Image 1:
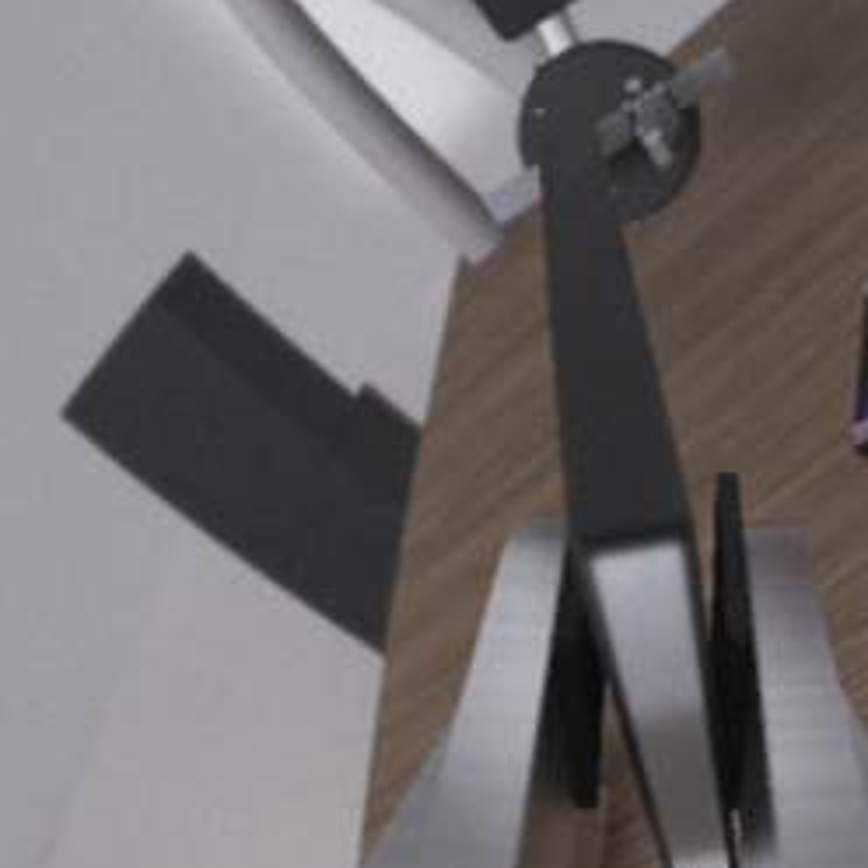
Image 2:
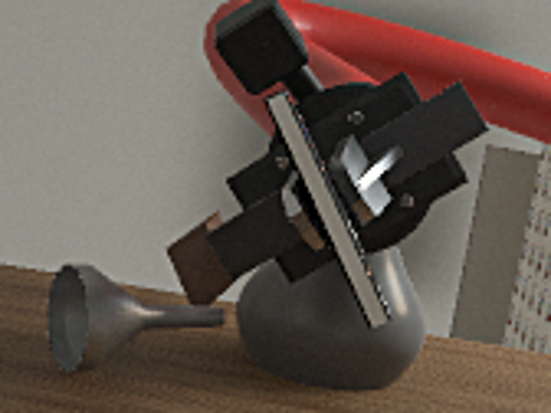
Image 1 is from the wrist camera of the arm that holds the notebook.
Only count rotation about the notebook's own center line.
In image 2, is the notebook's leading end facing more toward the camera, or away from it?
toward
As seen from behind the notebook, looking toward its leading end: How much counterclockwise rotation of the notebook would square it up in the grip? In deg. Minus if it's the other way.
-6
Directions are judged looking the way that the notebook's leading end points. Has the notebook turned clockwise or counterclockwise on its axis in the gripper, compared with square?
counterclockwise
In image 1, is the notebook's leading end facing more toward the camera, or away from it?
away
